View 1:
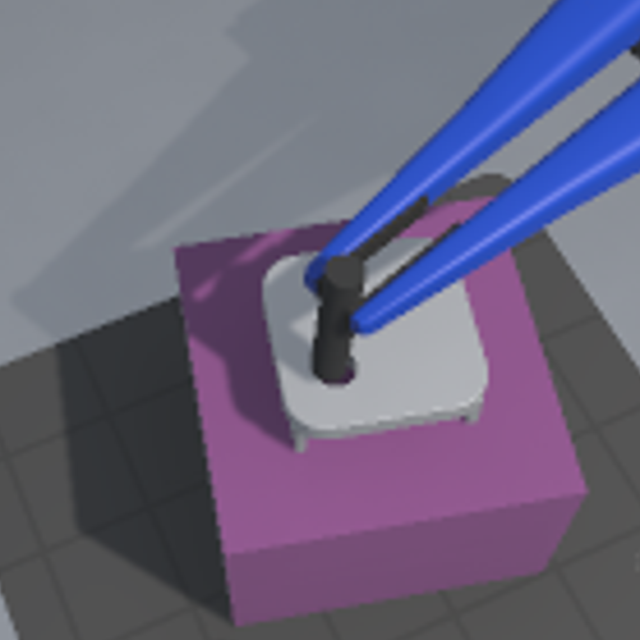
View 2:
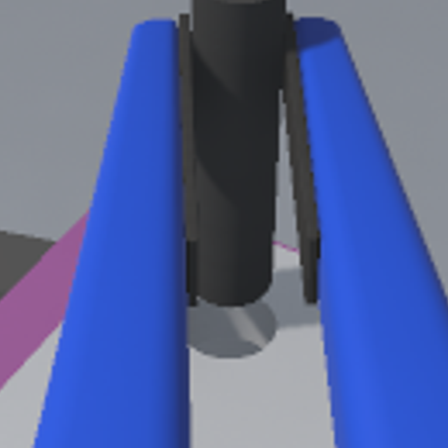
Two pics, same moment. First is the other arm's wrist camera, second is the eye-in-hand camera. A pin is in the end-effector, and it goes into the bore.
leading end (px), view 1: [328, 366]
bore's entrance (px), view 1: [336, 368]

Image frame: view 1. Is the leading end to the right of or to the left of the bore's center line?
left

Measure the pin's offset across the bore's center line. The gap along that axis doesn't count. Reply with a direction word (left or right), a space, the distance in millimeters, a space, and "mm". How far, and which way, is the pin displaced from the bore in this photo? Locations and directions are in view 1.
left 2.2 mm
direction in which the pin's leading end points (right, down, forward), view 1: [-0.05, 0.53, 0.84]

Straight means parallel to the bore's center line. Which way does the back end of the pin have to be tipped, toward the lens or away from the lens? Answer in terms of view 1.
Toward the lens

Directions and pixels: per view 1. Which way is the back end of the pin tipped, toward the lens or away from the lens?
Away from the lens
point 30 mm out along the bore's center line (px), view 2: [231, 115]
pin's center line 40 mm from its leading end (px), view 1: [343, 281]
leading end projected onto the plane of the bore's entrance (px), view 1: [327, 374]

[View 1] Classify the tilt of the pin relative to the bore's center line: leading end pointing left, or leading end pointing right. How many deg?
left, 3 deg
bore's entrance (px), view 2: [228, 324]

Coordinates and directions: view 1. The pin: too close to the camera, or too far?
Too close
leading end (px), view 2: [230, 275]
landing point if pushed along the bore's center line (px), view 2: [229, 307]
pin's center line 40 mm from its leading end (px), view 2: [238, 7]
